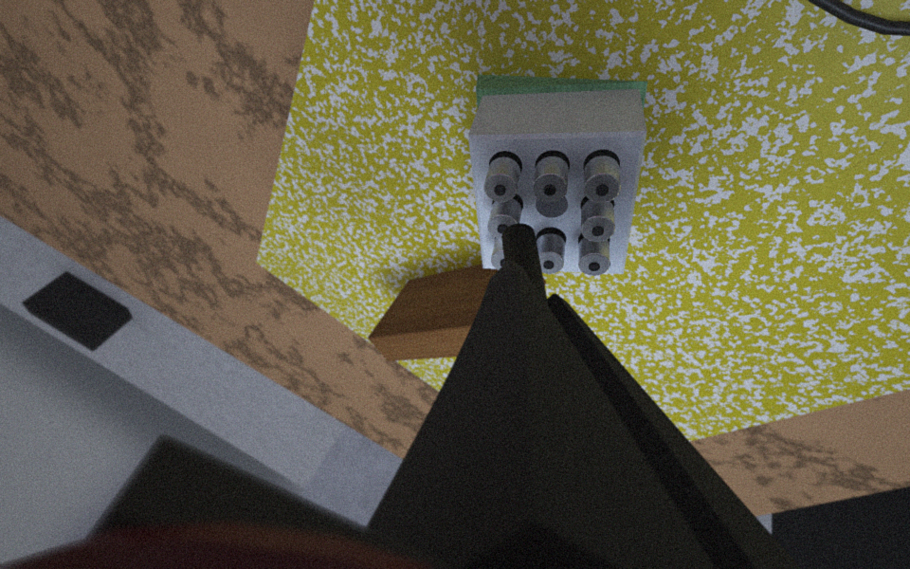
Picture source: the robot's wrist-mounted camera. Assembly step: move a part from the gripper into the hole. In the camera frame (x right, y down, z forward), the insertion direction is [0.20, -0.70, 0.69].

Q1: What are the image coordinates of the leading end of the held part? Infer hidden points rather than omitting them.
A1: (518, 234)
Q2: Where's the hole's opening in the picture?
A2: (551, 204)
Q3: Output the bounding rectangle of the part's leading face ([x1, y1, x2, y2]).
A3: [502, 222, 533, 246]
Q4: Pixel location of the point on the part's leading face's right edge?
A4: (533, 234)
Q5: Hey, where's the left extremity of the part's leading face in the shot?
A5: (502, 235)
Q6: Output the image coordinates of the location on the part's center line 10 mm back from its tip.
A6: (521, 257)
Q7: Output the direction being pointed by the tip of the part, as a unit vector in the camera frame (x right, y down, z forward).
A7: [-0.02, -0.75, 0.66]
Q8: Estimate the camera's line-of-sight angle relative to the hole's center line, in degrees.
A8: 35
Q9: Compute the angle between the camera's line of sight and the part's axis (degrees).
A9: 44
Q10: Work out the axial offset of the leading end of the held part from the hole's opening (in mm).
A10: 20.7
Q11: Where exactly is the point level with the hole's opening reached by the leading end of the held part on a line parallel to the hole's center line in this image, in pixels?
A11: (524, 197)
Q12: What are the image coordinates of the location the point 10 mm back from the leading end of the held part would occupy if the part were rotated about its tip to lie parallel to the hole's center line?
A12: (514, 255)
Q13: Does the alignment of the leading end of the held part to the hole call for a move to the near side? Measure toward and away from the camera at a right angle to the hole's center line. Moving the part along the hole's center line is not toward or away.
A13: no
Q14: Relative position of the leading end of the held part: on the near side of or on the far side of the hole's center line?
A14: near side
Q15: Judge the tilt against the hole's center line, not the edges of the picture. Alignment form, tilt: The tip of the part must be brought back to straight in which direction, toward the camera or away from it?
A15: The tip must be brought back 4° away from the camera.
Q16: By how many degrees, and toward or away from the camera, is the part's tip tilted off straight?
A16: 4 degrees, toward the camera.
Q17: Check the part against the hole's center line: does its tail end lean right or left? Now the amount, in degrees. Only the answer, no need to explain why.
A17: 12° right
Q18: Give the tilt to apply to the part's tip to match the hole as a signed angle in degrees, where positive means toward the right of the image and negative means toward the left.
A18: +12°
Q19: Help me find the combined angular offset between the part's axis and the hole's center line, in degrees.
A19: 13
